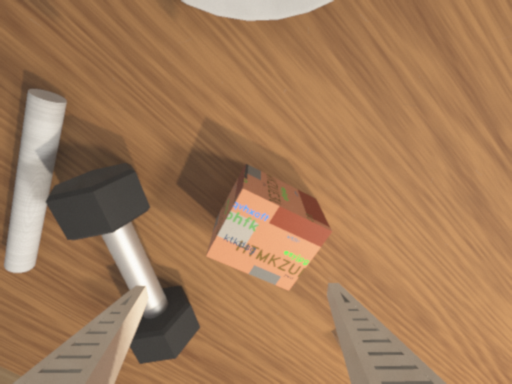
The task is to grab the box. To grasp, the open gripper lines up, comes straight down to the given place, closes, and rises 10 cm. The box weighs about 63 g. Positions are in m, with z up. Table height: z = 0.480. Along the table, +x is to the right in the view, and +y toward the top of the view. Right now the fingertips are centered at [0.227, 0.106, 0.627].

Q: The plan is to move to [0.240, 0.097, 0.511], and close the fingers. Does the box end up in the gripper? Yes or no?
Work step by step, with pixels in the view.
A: Open fingertips: [220, 191] and [307, 190]
Their height above the table: 0.031 m
Way in: clear.
The fingers overlap it by 0.025 m from their tips.
They meet a corner or a slope.
That's too steep for friction to hold.
Answer: No
